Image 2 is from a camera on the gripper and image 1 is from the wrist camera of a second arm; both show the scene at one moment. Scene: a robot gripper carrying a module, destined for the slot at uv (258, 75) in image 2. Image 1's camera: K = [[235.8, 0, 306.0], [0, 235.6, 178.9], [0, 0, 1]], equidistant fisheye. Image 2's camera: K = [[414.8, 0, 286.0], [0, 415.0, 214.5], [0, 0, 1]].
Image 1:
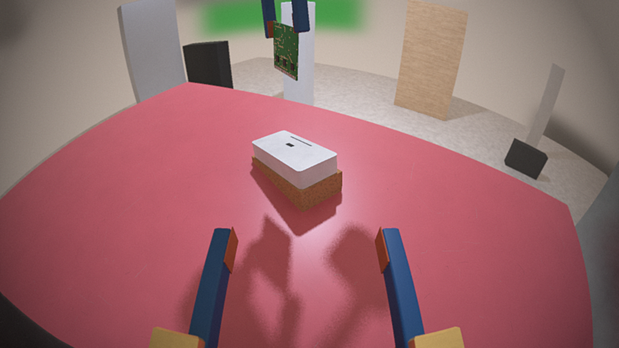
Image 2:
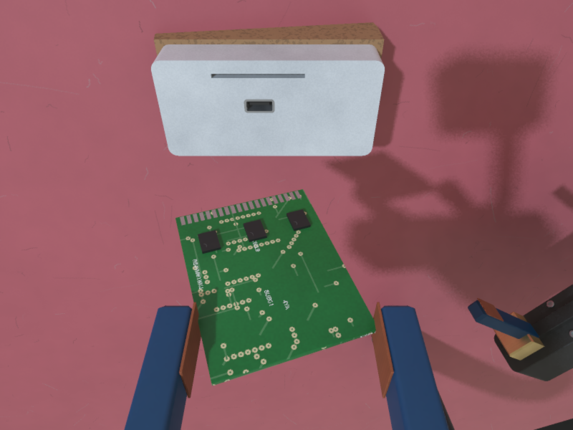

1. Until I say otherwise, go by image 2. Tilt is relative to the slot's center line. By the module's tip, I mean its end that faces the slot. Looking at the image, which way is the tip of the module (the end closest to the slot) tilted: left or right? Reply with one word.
left
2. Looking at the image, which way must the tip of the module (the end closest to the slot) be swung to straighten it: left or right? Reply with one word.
right
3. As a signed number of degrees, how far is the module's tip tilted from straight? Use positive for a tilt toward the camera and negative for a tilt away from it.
+2°
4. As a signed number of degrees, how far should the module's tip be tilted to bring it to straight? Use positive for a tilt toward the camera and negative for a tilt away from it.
-2°
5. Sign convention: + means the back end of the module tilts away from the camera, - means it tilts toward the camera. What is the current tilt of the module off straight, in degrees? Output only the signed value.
+2
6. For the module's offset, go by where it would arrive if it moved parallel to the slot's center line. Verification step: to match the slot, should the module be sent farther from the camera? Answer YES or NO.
NO
